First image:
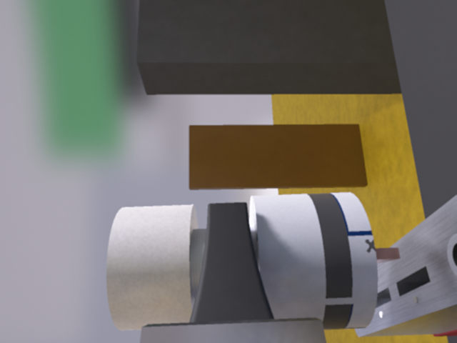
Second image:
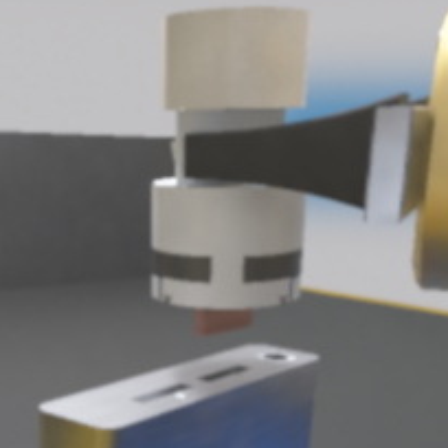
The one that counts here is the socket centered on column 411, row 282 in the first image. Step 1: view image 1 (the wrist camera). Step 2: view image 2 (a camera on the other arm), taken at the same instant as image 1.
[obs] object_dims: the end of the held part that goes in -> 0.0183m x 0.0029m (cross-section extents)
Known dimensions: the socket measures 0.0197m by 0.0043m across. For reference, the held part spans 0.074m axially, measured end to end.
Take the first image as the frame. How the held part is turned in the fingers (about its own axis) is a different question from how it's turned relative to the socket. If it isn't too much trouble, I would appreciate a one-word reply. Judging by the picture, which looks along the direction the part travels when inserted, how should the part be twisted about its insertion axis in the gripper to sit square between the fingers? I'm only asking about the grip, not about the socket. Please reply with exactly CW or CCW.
CCW

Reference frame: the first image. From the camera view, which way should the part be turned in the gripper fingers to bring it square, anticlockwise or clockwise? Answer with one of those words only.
anticlockwise

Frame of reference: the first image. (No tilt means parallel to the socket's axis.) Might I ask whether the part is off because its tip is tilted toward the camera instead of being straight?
Yes

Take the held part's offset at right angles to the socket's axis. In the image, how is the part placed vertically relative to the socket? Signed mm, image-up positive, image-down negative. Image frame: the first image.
+7.3 mm

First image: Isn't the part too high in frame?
Yes

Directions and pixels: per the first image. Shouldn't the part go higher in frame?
No

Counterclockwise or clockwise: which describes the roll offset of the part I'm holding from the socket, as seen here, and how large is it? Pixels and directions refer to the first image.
Clockwise, 11°.

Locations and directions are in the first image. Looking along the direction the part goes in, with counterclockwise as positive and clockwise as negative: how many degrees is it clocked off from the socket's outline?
-11°

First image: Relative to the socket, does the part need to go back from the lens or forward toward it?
Back from the lens, 5.7 mm.
